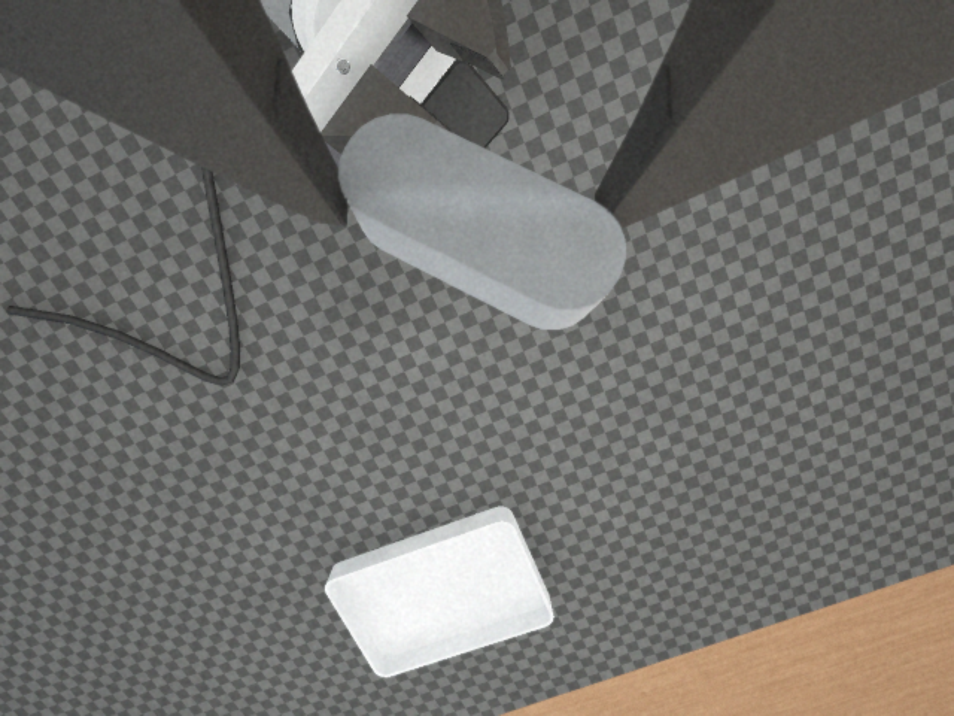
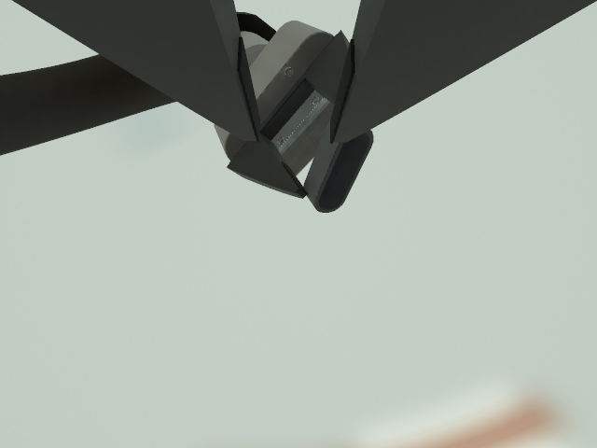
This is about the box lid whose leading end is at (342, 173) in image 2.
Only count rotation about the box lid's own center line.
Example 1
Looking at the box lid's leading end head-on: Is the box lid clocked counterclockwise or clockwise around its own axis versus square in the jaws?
counterclockwise
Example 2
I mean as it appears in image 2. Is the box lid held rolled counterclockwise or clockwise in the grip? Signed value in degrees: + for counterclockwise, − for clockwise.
26.9
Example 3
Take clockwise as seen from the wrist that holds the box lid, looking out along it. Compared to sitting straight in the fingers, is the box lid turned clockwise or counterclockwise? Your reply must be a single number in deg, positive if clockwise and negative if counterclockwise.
26.9
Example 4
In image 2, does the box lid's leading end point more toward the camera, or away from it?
toward
